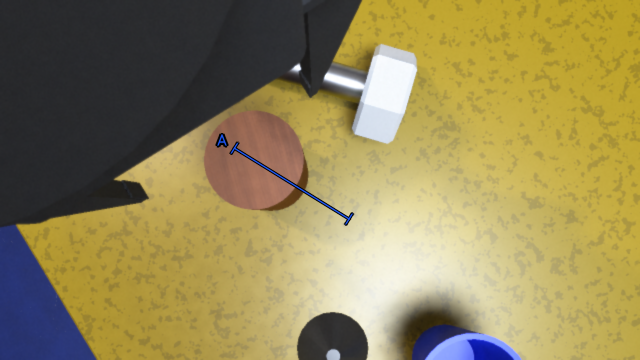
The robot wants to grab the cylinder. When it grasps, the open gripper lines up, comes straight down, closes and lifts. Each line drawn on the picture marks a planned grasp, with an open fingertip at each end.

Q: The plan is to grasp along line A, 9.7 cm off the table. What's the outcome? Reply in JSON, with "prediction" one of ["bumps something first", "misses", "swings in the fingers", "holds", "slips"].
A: {"prediction": "bumps something first"}
